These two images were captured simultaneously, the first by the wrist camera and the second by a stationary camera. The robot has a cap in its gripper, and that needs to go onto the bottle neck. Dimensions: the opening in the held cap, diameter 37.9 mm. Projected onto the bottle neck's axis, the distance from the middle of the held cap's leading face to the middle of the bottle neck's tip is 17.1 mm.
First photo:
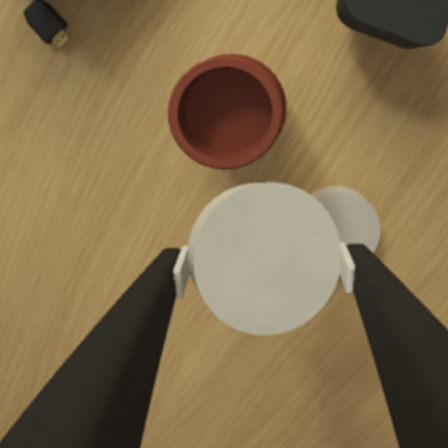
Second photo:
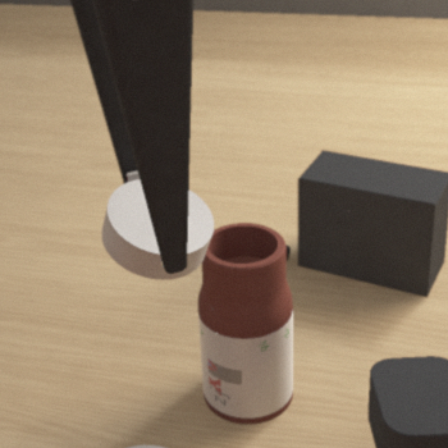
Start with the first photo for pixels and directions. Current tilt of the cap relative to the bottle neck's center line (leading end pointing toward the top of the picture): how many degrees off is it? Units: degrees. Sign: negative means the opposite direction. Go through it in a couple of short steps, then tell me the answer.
Leading end at [257, 253]
10 mm back along its center line: [267, 258]
If it were straight, that would be at [257, 266]
The difference has a component of 7.4 px toward the top of the picture
At about 3.38 px/mm, that's 7.4 / 3.38 = 2.2 mm
Its rear end leans asin(2.2 / 10) = 13° that way, so its leading end points toward the bottom of the picture
Answer: -13
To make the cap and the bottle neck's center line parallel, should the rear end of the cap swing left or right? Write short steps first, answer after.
Leading end at [257, 253]
10 mm back along its center line: [267, 258]
If it were straight, that would be at [257, 266]
The difference has a component of 10.0 px right
At about 3.64 px/mm, that's 10.0 / 3.64 = 2.7 mm
Its rear end leans asin(2.7 / 10) = 16° that way, so its leading end points left
Answer: Left
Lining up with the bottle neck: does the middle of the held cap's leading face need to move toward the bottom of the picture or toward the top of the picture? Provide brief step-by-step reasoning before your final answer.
Leading end at [257, 253], bottle neck at [224, 113]
Gap along the axis ≈ 17.1 mm
Pushed straight on, it lands at [257, 235]
Its miss has a component of 122.8 px toward the bottom of the picture
Scale that way ≈ 3.08 px/mm
Offset = 122.8 / 3.08 = 39.9 mm
Answer: Up
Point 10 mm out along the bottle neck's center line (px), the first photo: [222, 115]
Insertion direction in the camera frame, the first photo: [-0.02, -0.41, 0.91]
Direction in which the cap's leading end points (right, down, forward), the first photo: [-0.30, -0.18, 0.94]
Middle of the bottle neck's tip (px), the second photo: [242, 244]
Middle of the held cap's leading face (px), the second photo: [153, 240]
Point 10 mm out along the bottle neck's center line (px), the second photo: [242, 223]
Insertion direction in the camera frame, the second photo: [0.06, 0.89, 0.46]
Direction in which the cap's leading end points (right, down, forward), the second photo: [-0.23, 0.75, 0.62]
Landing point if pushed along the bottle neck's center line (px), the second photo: [157, 276]
